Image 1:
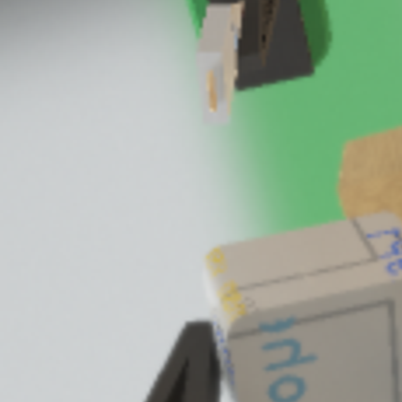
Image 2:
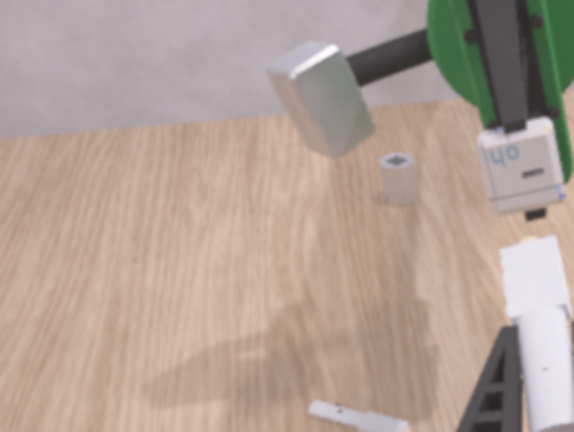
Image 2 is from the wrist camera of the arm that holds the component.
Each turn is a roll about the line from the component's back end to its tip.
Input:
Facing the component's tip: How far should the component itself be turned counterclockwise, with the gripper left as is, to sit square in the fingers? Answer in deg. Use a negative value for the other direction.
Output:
9.3

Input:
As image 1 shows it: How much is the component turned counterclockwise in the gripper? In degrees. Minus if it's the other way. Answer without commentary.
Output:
-9.3

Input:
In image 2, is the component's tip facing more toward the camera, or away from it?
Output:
Away
